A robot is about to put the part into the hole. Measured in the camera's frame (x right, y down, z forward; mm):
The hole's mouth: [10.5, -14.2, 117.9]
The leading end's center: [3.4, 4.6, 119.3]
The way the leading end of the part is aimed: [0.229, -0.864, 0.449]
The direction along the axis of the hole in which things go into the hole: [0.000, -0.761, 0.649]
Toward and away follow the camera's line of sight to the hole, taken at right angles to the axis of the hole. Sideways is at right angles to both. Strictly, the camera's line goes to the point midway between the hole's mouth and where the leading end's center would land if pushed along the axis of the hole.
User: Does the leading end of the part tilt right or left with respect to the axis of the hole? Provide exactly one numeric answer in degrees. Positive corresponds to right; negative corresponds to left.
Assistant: 14

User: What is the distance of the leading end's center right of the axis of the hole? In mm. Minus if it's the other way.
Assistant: -8.1

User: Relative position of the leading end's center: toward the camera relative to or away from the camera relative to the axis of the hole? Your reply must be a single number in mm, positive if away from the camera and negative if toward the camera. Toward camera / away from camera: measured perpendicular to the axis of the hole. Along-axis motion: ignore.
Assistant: 12.6

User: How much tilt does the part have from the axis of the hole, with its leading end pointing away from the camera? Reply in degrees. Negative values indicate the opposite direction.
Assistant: -12
